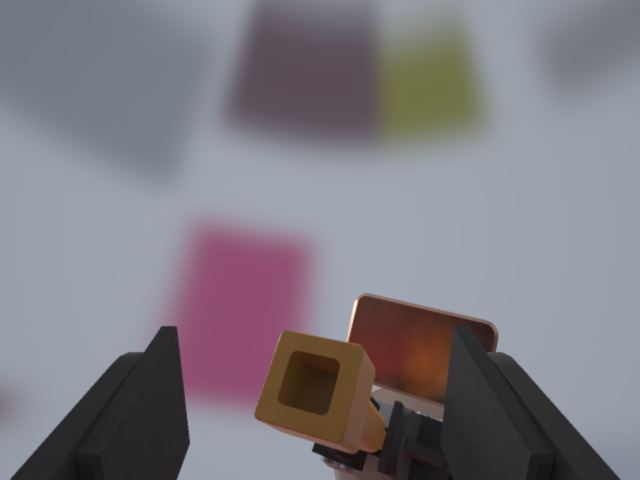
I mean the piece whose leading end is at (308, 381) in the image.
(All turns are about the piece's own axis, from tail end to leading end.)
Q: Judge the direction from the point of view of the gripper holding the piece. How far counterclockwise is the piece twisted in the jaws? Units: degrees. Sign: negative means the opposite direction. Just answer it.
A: -4

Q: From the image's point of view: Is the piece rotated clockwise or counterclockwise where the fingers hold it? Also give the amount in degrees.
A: Counterclockwise, 4°

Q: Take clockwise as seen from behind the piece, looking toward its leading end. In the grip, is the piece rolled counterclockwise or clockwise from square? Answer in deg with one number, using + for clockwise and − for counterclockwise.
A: 4
